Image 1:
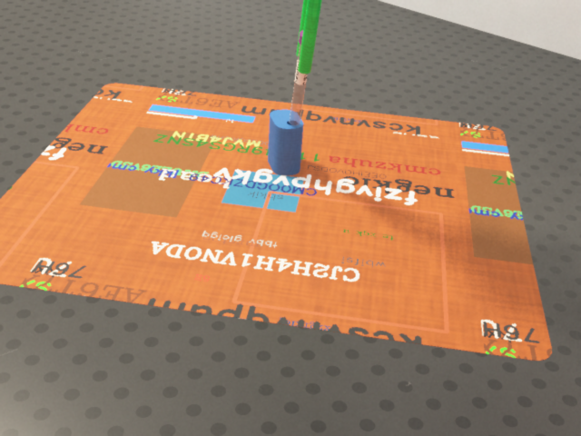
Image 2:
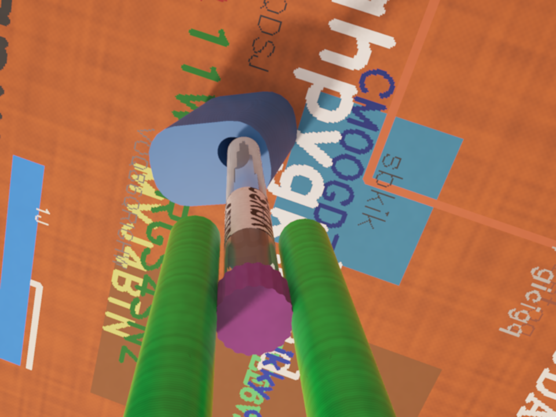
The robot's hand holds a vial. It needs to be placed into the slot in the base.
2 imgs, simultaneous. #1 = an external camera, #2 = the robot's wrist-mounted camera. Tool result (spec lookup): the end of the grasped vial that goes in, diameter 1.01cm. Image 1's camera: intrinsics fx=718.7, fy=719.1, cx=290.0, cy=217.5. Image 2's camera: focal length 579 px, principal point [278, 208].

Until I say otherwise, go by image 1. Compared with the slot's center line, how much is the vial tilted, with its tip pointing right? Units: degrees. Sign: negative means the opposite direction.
-3
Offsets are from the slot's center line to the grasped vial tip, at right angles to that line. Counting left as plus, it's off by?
-2.0 mm
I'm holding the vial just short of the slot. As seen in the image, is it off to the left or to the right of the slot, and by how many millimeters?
To the right, 2.0 mm
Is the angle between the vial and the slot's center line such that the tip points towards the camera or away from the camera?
Away
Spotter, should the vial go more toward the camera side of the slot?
No
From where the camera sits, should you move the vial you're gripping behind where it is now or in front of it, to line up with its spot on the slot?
Behind
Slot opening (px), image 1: [292, 122]
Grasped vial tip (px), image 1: [294, 122]
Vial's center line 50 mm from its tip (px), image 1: [300, 79]
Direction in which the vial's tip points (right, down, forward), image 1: [-0.10, 0.65, 0.75]
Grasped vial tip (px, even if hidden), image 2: [243, 151]
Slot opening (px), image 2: [233, 153]
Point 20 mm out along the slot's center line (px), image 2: [215, 172]
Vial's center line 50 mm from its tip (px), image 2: [247, 210]
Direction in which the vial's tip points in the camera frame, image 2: [-0.07, -0.36, 0.93]
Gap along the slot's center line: 2.4 mm
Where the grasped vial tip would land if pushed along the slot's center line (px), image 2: [245, 149]
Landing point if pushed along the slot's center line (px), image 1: [294, 124]
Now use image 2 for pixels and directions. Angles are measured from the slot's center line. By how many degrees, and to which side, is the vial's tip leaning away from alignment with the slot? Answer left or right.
15 degrees, left
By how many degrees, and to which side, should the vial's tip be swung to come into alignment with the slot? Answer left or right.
15 degrees, right
